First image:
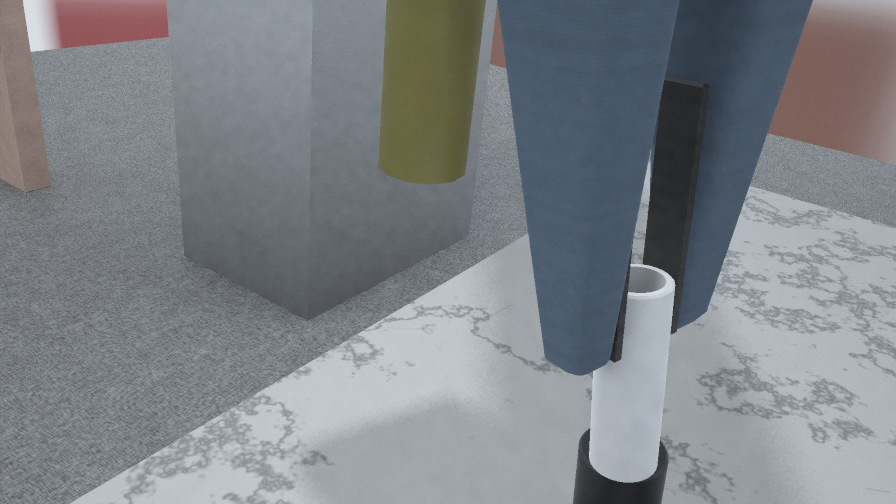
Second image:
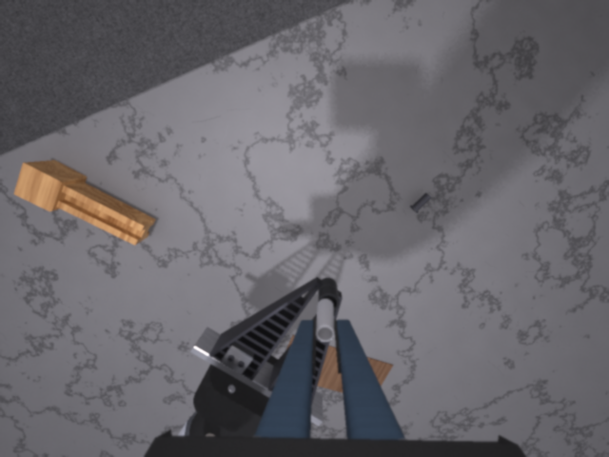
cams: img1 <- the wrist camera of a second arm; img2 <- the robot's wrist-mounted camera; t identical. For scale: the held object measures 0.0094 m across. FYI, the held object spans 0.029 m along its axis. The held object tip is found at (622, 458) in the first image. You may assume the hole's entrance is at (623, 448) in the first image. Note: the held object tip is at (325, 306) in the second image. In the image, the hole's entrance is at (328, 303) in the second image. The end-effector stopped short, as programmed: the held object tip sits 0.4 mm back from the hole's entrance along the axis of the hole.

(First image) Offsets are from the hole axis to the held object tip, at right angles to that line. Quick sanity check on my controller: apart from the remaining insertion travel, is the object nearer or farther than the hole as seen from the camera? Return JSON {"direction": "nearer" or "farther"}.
{"direction": "nearer"}
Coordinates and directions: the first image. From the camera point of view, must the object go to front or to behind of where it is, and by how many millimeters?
To behind, 3 mm
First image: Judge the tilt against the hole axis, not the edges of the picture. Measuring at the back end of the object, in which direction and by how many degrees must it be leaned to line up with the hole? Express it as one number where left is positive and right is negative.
-3°
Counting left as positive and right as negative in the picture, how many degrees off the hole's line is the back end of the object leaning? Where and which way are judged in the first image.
3°
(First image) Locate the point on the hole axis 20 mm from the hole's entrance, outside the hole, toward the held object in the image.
(639, 331)
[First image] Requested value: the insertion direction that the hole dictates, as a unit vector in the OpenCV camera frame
[0.00, 0.90, 0.44]
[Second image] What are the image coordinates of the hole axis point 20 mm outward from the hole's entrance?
(329, 322)
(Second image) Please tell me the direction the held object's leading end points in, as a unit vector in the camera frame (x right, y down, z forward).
[0.08, -0.21, 0.97]
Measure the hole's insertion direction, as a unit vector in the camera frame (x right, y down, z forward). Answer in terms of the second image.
[0.05, -0.25, 0.97]
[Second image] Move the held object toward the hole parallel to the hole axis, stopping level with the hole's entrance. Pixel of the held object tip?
(325, 305)
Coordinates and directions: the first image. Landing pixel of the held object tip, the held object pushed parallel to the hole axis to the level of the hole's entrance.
(622, 461)
